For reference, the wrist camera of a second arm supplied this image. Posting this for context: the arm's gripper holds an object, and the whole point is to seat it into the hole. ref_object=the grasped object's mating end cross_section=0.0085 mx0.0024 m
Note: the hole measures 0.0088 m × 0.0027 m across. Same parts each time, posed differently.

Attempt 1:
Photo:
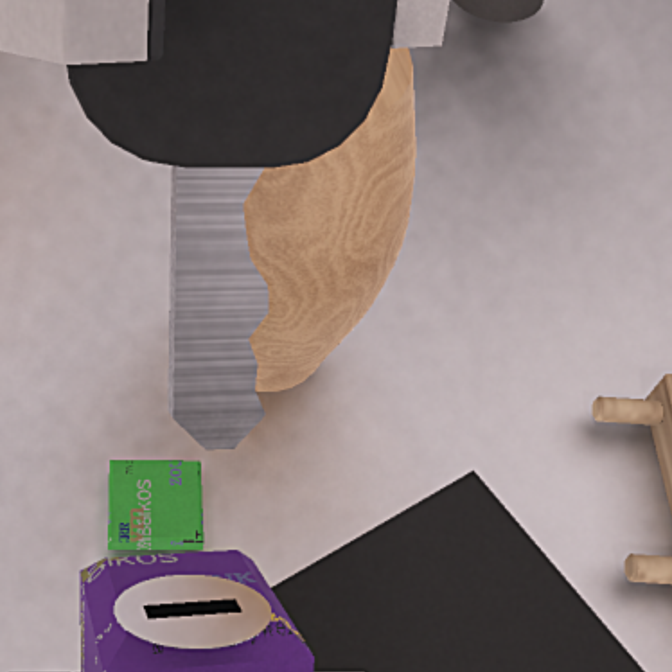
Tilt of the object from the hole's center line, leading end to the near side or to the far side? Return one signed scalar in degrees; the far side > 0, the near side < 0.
+1
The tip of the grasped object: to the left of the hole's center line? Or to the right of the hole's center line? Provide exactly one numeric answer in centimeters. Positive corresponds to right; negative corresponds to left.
+0.19
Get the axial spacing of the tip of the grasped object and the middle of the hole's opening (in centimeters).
1.57 cm

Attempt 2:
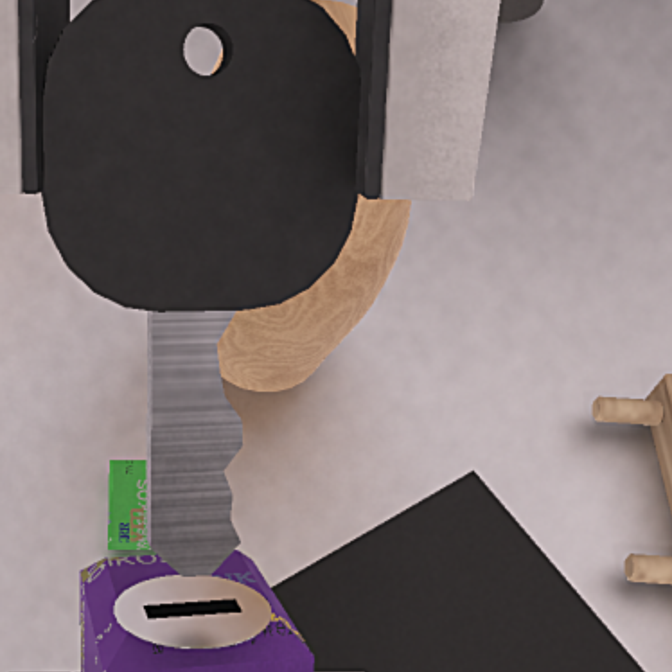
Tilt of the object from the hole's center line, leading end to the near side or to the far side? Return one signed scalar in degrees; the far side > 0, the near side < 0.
0
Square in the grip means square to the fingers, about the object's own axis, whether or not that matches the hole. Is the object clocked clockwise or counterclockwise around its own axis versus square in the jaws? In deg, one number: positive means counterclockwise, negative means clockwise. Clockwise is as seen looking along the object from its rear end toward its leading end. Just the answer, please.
+16
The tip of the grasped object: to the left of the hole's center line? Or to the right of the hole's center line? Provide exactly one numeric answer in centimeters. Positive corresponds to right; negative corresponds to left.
+0.01
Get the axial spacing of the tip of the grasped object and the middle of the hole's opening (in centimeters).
0.38 cm

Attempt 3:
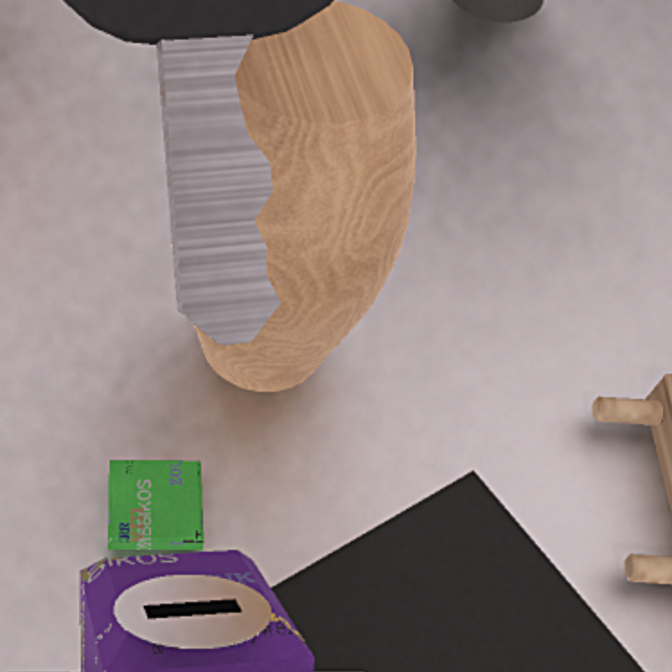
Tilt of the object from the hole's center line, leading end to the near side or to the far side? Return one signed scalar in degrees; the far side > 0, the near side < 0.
-3
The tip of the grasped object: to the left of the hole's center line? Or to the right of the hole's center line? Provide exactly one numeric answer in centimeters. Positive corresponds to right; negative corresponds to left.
+0.30
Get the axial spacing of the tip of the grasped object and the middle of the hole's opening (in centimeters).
2.58 cm

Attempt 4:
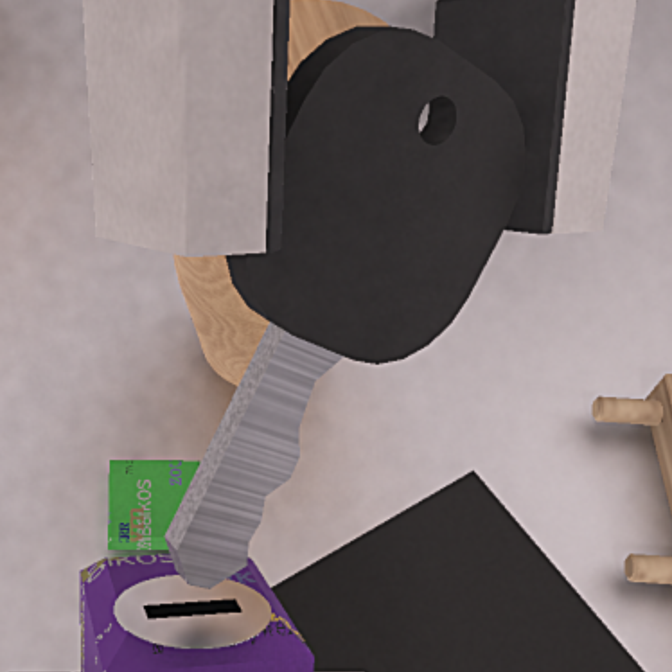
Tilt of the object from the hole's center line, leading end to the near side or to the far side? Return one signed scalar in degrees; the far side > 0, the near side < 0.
-4
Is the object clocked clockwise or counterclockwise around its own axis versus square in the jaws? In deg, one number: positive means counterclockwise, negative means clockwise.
-2
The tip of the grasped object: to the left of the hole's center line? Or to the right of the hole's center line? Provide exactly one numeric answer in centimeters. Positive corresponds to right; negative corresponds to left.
0.00
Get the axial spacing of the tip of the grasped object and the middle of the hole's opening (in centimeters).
0.29 cm

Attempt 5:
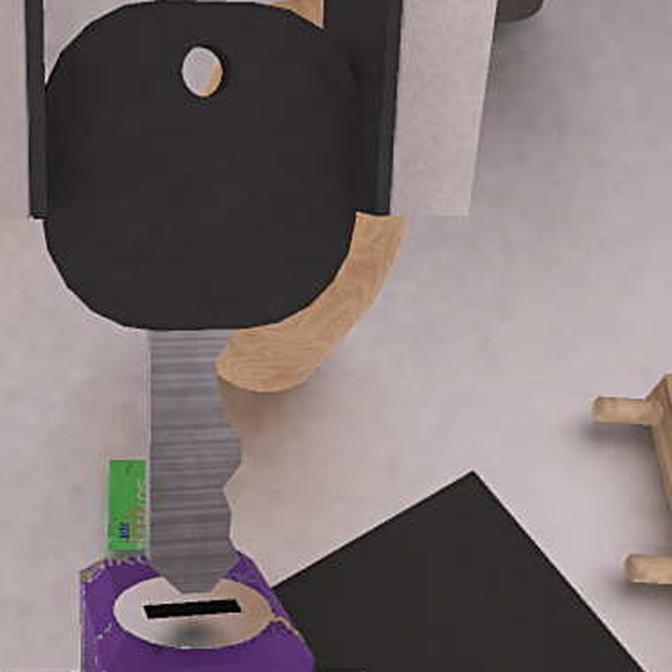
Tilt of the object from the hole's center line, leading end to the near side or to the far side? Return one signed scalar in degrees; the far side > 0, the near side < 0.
0
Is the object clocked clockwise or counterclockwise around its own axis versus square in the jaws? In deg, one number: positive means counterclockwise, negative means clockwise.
0
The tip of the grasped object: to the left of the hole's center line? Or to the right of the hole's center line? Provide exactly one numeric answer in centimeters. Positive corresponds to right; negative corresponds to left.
0.00
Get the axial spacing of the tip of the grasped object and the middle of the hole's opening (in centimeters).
0.22 cm

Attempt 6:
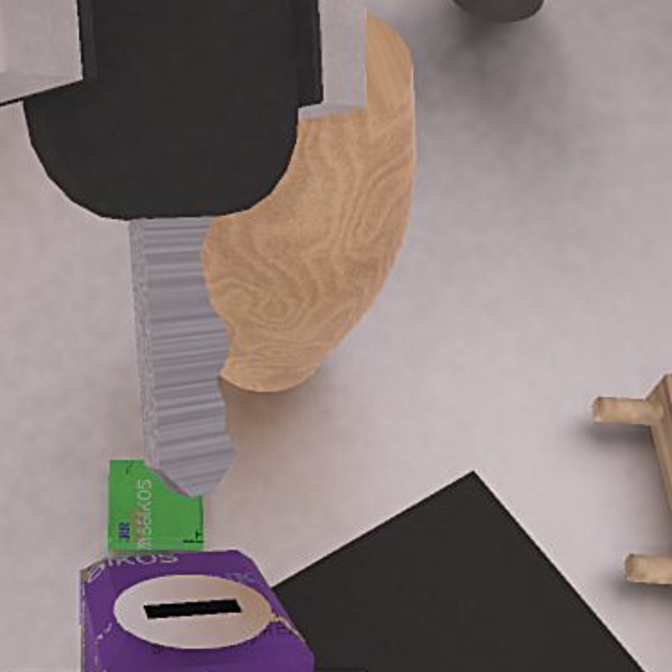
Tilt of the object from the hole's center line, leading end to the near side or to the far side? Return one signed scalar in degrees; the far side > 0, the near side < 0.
-8
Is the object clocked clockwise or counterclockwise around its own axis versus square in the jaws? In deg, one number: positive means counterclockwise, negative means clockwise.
-10
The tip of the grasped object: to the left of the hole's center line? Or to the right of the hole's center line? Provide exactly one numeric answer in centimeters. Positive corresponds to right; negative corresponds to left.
0.00
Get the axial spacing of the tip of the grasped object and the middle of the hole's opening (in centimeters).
1.14 cm

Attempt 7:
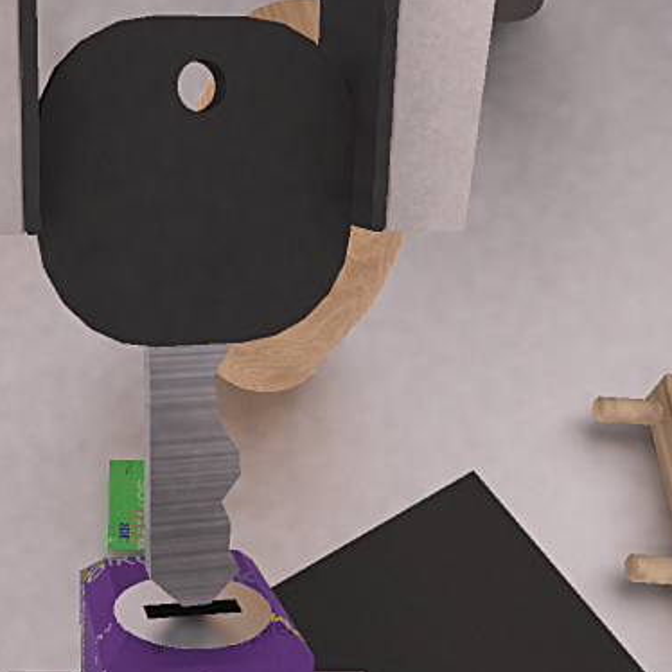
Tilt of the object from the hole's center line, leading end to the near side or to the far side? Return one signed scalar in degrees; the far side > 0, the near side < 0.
+1
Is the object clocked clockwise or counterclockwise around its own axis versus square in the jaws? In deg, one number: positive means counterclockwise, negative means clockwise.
+2
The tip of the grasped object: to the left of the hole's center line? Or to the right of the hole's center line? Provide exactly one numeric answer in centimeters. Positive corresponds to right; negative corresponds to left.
+0.01
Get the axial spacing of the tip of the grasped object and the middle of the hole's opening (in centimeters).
0.10 cm

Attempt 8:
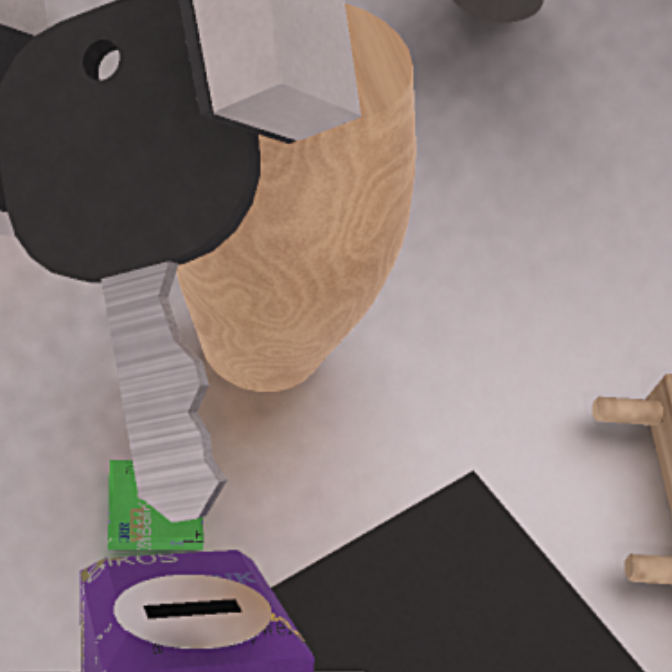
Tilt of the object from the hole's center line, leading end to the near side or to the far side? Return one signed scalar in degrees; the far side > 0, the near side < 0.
-19
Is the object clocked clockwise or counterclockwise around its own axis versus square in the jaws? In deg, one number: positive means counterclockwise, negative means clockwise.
+13
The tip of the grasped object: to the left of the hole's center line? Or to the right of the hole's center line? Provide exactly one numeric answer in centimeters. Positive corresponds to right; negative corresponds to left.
-0.04
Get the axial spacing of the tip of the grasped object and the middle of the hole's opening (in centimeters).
0.70 cm
